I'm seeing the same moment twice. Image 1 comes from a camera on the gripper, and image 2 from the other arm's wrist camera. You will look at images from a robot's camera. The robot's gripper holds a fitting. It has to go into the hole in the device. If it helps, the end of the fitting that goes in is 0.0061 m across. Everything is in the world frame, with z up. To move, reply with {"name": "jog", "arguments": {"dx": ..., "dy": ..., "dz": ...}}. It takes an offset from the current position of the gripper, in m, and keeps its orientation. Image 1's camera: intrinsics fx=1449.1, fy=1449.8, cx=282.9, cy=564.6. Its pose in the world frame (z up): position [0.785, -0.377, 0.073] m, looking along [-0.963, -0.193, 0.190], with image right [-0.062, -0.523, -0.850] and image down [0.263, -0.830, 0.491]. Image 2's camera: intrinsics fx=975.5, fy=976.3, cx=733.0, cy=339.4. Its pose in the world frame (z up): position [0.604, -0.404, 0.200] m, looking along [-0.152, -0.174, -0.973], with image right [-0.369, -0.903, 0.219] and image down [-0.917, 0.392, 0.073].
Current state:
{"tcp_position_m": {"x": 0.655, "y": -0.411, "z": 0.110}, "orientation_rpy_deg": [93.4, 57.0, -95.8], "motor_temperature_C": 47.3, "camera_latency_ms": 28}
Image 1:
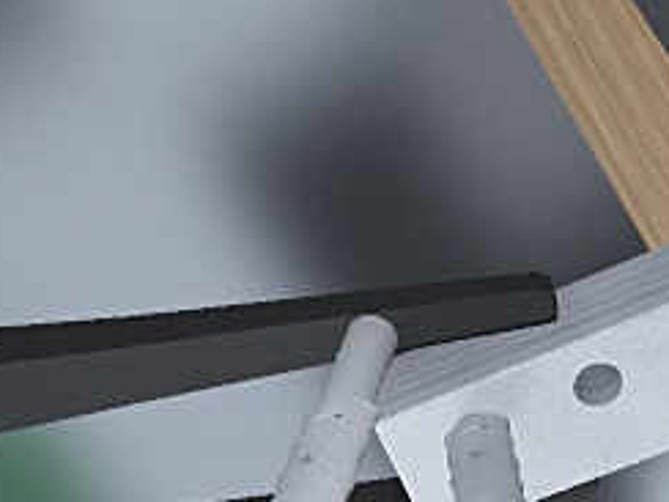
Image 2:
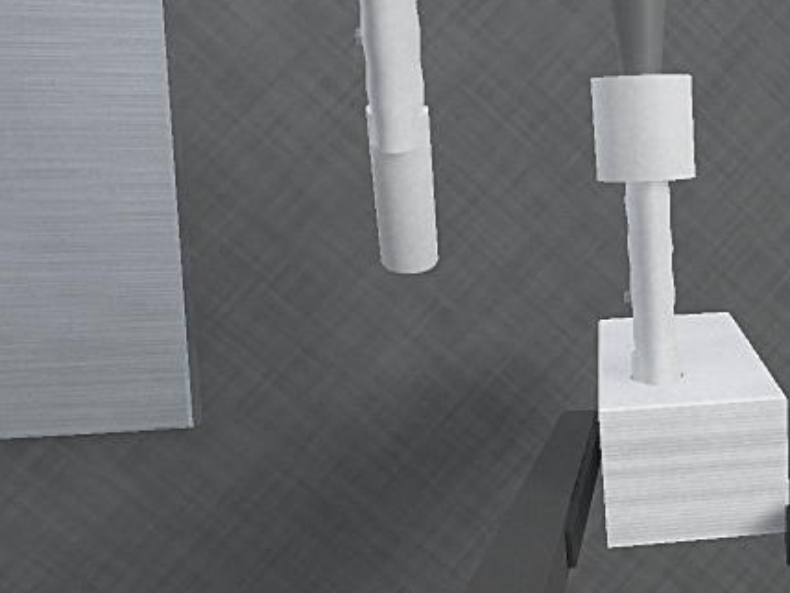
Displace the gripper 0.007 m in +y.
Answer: {"name": "jog", "arguments": {"dx": 0.000, "dy": 0.007, "dz": 0.000}}
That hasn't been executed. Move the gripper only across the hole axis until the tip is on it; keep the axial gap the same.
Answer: {"name": "jog", "arguments": {"dx": -0.007, "dy": -0.029, "dz": -0.019}}
